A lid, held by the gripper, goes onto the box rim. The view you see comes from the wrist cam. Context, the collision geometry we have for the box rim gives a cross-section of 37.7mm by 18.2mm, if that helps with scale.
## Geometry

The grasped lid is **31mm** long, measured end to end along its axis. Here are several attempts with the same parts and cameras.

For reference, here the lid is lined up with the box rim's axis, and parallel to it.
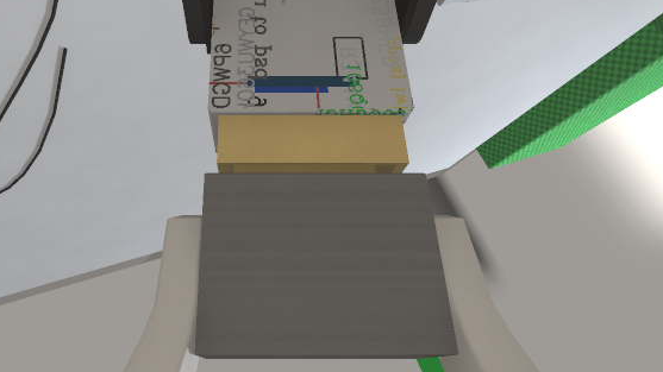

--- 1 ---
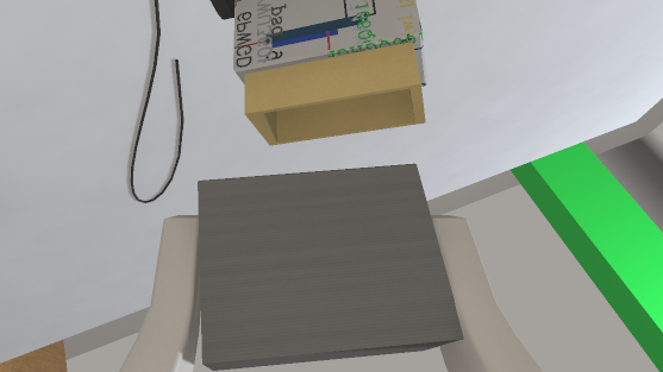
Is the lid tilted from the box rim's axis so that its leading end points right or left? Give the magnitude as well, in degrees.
5° left
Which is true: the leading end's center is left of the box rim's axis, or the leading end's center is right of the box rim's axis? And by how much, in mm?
8.4 mm left
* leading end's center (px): (303, 192)
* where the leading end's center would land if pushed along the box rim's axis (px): (299, 119)
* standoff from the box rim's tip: 17.3 mm

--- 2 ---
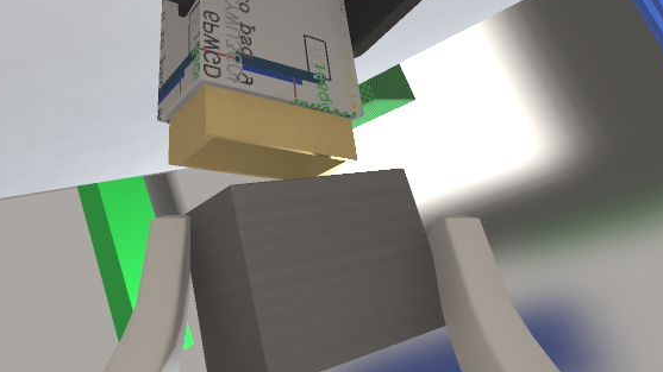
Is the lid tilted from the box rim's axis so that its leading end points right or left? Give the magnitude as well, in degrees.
9° left
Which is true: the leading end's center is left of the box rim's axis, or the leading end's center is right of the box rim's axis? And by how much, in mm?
5.8 mm right
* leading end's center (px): (295, 191)
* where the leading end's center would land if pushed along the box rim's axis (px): (291, 156)
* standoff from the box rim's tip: 7.6 mm
